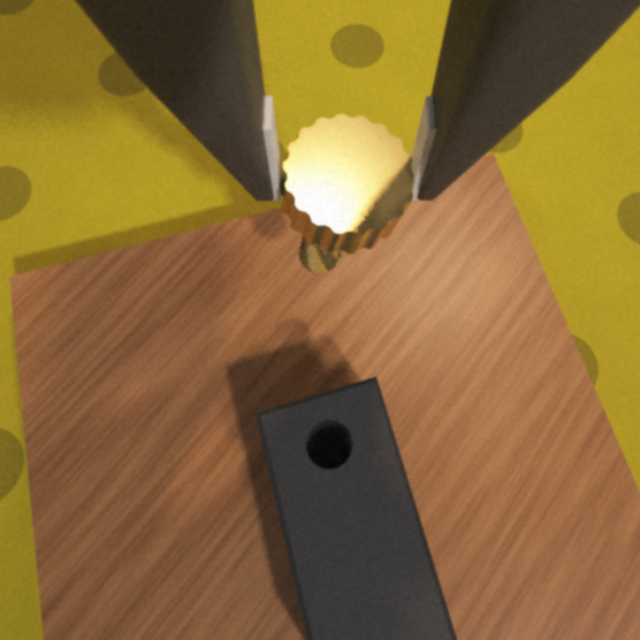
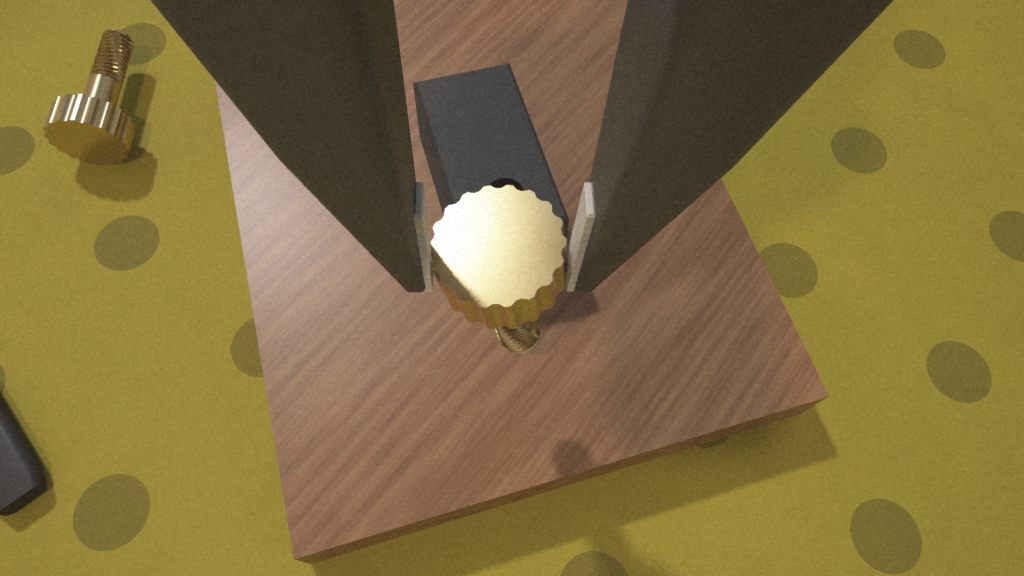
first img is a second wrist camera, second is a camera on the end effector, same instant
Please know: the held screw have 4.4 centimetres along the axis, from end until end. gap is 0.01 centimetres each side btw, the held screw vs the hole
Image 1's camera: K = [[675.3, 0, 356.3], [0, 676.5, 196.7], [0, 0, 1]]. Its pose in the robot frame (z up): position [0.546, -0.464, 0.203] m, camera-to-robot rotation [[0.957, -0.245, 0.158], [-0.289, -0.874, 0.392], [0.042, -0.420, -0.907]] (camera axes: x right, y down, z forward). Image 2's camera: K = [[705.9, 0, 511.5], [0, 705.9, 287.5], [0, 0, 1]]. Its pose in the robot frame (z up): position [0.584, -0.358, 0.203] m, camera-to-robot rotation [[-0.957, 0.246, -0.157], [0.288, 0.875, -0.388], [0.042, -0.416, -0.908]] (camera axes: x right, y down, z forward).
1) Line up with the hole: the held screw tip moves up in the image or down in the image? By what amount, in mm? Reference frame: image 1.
42 mm down
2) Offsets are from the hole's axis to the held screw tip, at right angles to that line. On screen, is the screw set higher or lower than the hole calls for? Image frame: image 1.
higher
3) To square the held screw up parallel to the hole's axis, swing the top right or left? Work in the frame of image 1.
left
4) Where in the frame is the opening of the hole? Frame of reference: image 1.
(329, 444)
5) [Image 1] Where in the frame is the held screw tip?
(318, 254)
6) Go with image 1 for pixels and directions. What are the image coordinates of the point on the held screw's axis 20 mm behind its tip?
(331, 222)
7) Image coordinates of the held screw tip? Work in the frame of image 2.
(519, 334)
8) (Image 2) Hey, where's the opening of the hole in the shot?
(505, 194)
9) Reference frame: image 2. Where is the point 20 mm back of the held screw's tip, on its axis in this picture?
(510, 299)
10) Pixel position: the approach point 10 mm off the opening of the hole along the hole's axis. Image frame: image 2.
(506, 172)
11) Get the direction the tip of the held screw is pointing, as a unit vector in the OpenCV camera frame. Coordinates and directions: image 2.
[0.10, 0.42, 0.90]
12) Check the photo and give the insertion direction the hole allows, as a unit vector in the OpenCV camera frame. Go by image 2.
[-0.04, 0.42, 0.91]
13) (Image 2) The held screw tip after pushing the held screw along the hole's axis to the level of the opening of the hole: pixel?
(518, 344)
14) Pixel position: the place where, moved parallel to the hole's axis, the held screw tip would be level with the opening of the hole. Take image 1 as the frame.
(319, 264)
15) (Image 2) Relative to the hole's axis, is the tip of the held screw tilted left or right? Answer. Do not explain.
right
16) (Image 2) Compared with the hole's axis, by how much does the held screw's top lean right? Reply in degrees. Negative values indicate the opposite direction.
-8
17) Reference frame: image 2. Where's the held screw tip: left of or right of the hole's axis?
right
